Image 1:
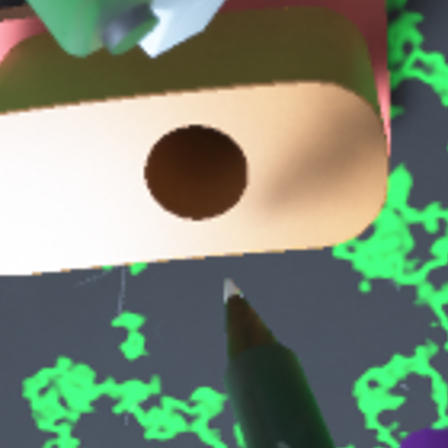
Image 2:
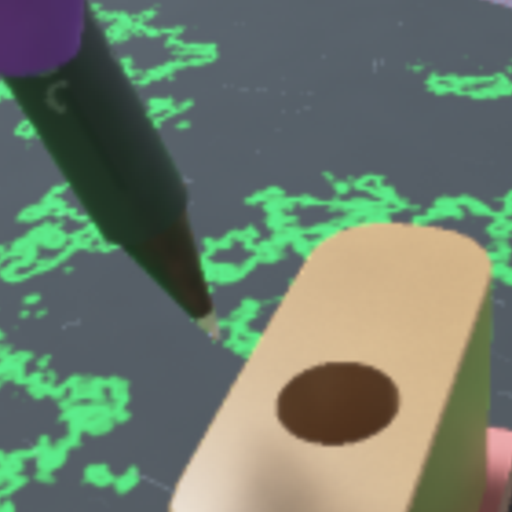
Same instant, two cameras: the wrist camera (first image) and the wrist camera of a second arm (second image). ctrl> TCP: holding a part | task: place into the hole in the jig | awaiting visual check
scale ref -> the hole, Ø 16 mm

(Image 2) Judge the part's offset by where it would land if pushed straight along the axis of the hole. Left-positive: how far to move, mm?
-13.5 mm
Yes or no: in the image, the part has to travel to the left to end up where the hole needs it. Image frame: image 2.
No
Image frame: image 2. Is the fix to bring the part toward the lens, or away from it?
Toward the lens, 2.2 mm.
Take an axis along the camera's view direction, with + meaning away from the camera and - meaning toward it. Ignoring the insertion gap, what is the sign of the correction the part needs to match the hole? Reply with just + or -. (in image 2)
-
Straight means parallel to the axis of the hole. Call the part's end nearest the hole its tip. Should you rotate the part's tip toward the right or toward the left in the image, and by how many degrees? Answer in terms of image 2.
Toward the left, 13°
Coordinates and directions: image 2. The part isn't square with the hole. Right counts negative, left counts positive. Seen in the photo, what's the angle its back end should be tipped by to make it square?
-13°
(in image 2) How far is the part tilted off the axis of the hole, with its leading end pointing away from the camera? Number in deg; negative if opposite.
9
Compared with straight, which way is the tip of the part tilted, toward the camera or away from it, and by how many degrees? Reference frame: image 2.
Away from the camera, 9°
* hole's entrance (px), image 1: [196, 173]
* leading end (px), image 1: [227, 281]
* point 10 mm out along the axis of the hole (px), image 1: [191, 200]
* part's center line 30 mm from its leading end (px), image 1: [276, 411]
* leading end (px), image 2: [218, 338]
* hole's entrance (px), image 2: [337, 401]
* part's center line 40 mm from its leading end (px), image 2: [70, 84]
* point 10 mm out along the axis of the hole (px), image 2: [331, 340]
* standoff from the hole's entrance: 11.4 mm
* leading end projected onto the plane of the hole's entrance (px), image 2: [232, 407]
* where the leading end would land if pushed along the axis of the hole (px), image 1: [230, 246]
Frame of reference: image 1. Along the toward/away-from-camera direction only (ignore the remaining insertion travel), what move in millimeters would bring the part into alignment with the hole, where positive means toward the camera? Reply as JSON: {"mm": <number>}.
{"mm": 11.8}
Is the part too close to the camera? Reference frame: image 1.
No.
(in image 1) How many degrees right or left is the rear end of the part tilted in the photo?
15° right.
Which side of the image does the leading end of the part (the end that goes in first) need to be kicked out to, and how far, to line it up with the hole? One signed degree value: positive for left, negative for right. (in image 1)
-15°
